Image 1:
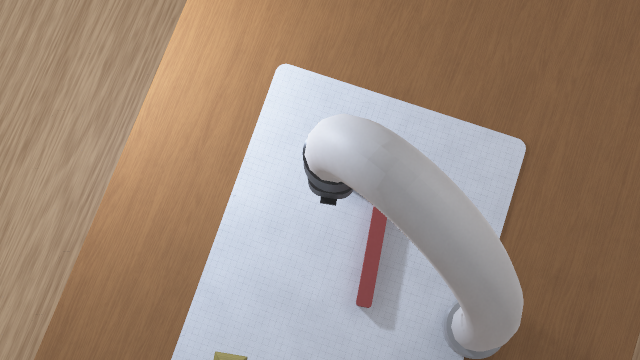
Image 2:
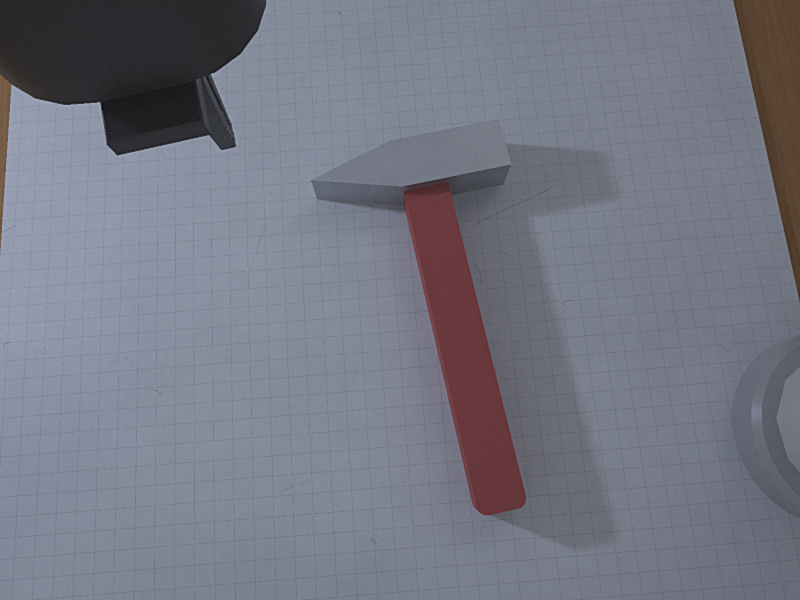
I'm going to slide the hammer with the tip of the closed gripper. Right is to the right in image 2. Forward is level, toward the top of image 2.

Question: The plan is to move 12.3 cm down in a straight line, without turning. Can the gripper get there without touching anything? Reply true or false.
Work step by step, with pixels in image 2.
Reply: Path of the gripper's tip: (227, 138) to (287, 245)
Height above the table: 10.0 cm to -2.3 cm
After 10.1 cm, a finger hits the table at (284, 231).
Answer: false
